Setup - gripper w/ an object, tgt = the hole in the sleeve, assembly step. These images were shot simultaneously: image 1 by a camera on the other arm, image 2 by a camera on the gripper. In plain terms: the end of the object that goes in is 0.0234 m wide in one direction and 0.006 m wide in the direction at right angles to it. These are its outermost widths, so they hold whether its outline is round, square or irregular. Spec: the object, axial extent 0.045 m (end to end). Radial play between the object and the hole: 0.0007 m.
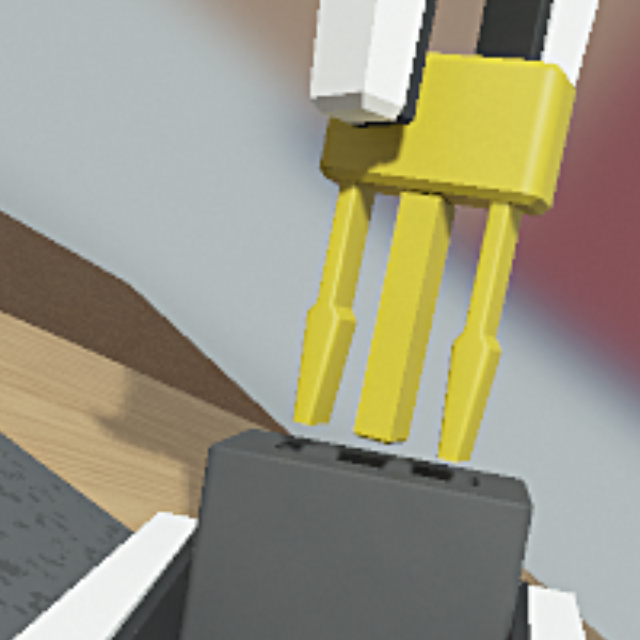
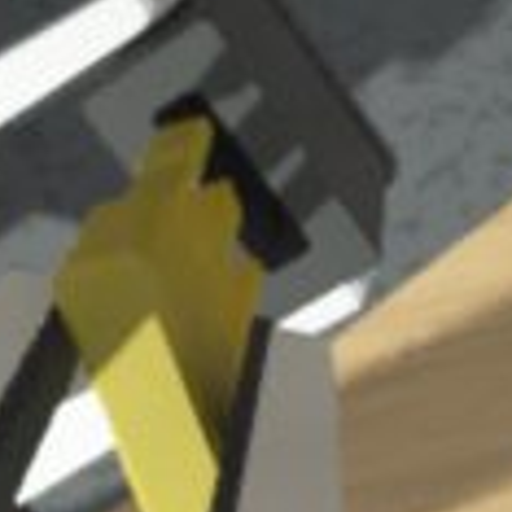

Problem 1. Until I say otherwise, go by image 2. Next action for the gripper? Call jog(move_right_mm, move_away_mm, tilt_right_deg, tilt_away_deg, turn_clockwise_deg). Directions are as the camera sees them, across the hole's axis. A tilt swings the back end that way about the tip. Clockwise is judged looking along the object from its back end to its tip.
jog(1.3, -2.0, -2, 0, -17)

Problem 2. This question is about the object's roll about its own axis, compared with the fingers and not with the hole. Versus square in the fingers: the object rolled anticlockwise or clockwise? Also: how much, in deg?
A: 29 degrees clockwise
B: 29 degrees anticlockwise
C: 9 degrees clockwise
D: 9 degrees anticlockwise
B
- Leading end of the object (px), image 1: (380, 440)
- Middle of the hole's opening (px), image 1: (377, 462)
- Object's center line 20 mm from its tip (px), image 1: (414, 274)
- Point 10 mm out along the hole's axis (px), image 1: (391, 382)
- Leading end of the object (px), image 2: (211, 202)
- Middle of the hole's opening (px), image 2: (231, 182)
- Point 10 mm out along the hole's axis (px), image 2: (219, 214)
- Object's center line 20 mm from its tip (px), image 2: (188, 277)
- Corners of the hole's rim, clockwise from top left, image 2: (146, 116), (195, 83), (315, 248), (265, 278)
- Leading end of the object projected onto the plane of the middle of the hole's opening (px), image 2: (215, 193)
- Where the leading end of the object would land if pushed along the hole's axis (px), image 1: (375, 465)
